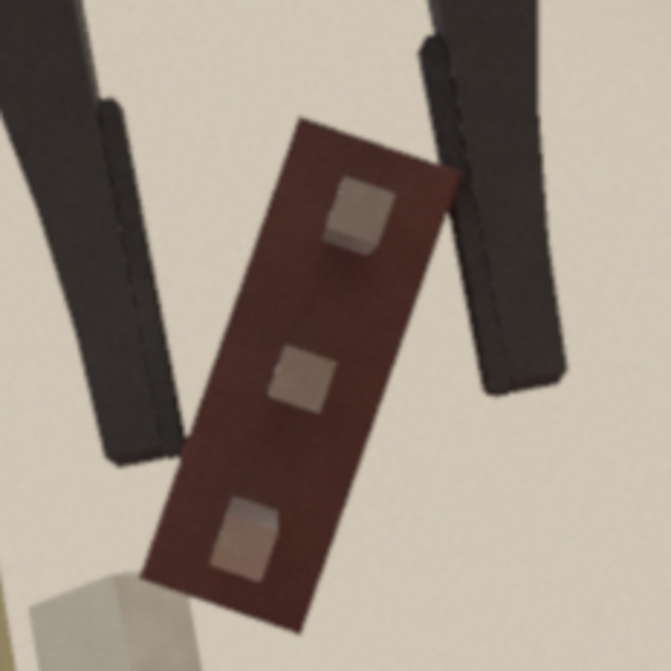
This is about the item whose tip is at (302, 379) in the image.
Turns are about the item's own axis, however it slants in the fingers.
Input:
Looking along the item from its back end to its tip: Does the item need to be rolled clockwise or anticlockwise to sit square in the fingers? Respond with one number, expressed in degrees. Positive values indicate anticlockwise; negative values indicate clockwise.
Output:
-30
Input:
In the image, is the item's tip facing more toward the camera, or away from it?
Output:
Toward
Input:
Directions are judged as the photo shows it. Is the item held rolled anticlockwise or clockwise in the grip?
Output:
Clockwise
